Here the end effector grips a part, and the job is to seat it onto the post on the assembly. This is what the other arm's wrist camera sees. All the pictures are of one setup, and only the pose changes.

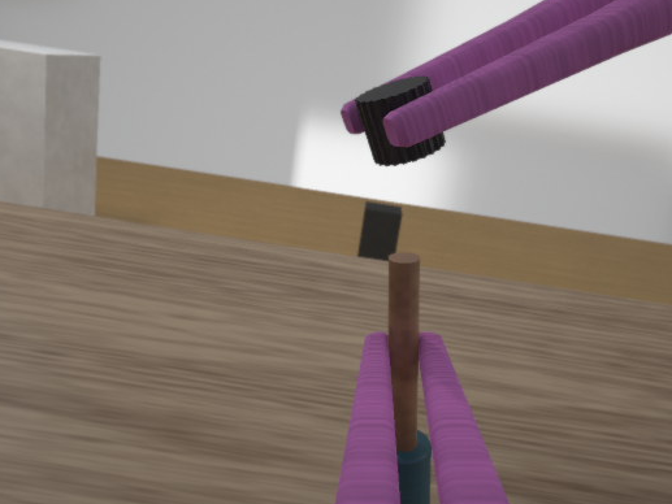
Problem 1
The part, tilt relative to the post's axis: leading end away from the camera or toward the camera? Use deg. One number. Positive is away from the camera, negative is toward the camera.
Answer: 8

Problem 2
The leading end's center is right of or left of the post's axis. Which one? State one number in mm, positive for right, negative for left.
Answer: 1

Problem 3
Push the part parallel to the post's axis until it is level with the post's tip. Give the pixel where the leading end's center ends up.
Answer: (408, 253)

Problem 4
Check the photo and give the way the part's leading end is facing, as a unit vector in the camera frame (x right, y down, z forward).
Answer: [0.30, 0.89, 0.35]

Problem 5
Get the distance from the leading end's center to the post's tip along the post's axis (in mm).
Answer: 24 mm

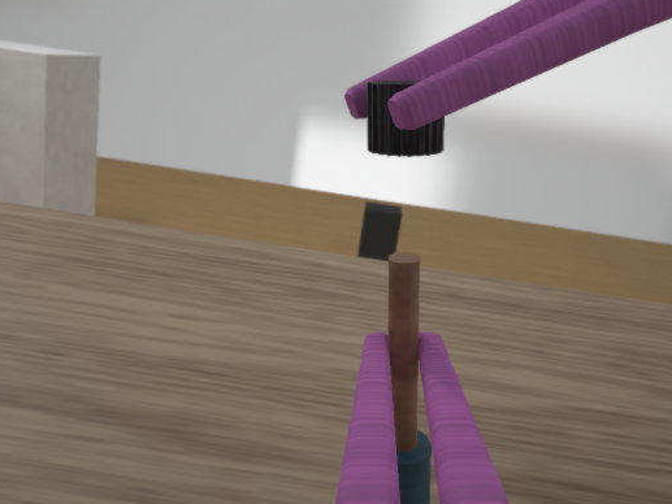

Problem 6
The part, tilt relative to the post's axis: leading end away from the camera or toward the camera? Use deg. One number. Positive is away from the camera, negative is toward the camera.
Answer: 0

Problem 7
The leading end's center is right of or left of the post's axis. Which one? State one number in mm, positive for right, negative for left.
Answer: 0

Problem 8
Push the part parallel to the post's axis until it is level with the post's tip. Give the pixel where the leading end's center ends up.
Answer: (404, 257)

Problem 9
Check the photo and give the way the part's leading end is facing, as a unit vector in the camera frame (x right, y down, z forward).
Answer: [0.01, 0.97, 0.25]

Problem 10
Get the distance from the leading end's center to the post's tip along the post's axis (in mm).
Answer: 25 mm

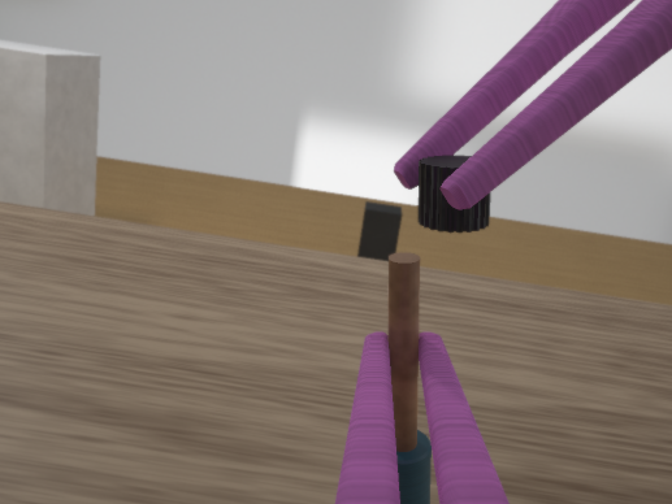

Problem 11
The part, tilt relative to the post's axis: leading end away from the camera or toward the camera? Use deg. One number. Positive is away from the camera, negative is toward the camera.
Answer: 0

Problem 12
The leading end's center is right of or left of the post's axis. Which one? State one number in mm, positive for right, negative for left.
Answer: 11

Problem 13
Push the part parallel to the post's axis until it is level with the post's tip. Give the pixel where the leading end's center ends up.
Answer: (452, 249)

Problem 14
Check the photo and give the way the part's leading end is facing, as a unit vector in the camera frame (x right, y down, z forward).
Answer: [0.01, 0.97, 0.25]

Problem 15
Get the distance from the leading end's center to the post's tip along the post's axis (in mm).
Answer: 7 mm

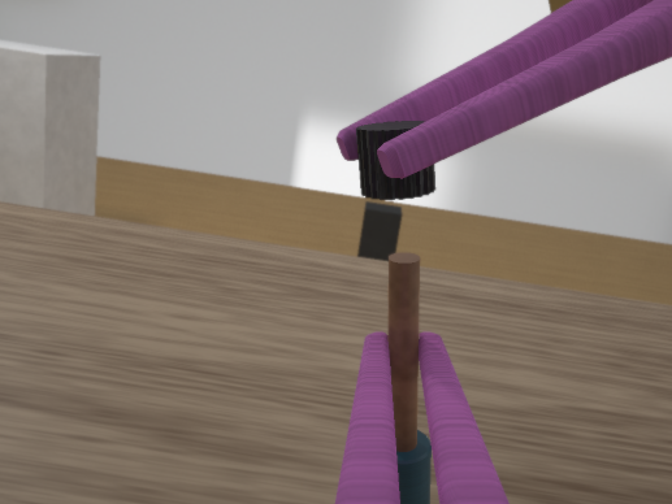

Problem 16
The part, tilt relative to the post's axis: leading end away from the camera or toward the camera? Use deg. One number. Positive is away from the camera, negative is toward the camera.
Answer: 0

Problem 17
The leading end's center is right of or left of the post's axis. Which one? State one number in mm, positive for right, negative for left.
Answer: -1

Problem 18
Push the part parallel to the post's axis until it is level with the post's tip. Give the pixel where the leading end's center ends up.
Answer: (397, 258)

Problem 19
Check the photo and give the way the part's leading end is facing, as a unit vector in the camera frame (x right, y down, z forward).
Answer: [0.07, 0.97, 0.24]

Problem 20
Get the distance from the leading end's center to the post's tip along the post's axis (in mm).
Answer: 16 mm

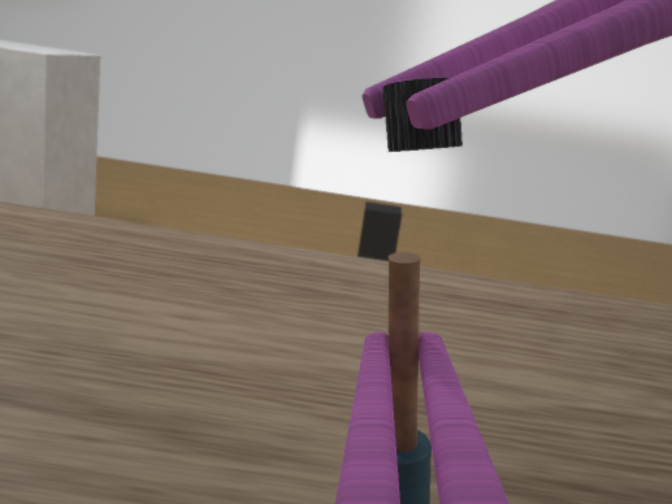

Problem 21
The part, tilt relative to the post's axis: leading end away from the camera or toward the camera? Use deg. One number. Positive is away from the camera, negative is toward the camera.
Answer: -9

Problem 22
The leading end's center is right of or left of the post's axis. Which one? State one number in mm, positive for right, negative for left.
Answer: 4

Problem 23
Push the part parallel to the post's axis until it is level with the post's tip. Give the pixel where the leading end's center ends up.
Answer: (423, 253)

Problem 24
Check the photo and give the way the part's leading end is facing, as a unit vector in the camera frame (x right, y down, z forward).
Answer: [0.08, 0.99, 0.10]

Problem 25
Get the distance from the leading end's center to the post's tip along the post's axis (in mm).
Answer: 24 mm

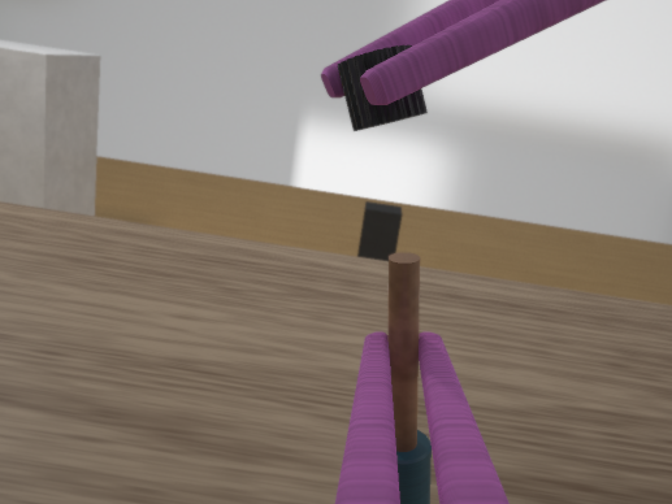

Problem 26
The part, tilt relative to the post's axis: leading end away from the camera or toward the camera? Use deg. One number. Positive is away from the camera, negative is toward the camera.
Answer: -7

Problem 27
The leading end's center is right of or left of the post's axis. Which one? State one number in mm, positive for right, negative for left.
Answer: -3

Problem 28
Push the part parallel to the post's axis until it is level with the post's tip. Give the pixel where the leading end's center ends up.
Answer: (389, 255)

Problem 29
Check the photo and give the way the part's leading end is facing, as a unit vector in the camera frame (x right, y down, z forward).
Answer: [0.24, 0.96, 0.11]

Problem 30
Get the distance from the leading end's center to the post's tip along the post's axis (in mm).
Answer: 31 mm

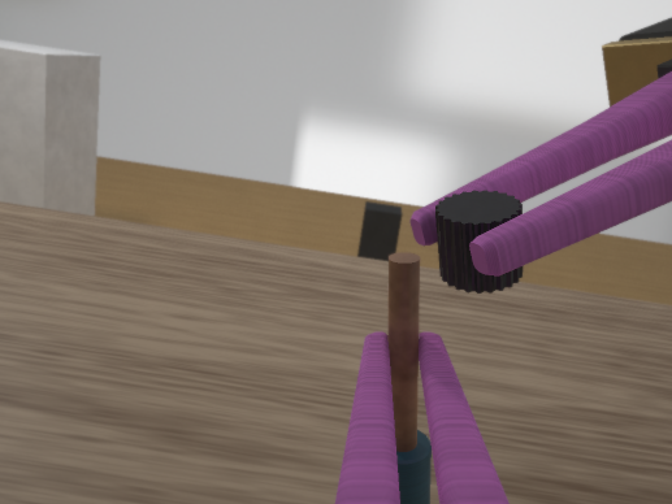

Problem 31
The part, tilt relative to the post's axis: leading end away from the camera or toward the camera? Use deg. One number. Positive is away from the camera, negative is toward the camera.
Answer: 8

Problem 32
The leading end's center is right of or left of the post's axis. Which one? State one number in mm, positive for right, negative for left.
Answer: 16

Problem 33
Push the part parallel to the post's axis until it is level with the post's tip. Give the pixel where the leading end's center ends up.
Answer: (480, 282)

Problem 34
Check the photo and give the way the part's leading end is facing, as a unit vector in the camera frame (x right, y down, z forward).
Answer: [0.12, 0.92, 0.38]

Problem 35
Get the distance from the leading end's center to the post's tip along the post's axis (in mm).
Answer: 2 mm

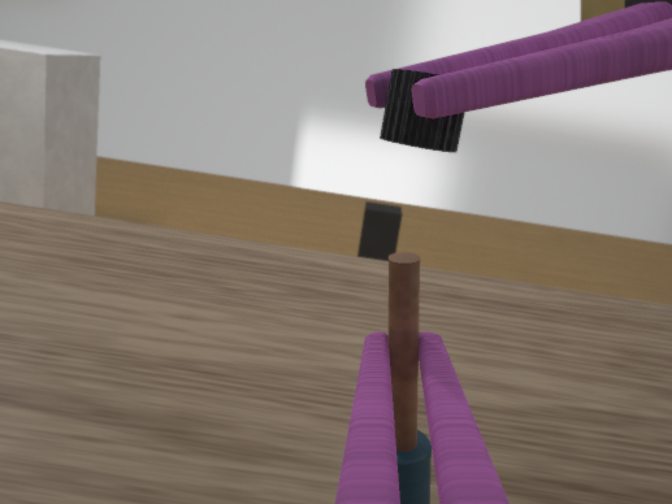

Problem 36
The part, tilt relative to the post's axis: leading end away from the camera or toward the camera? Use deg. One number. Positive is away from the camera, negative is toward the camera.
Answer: -5

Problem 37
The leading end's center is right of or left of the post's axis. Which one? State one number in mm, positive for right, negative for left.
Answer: 3

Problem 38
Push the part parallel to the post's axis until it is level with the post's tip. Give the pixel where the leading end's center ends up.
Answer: (416, 262)

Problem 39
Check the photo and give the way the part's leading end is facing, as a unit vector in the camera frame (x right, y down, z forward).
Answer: [-0.17, 0.97, 0.17]

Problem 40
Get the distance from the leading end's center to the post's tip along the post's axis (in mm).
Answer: 26 mm
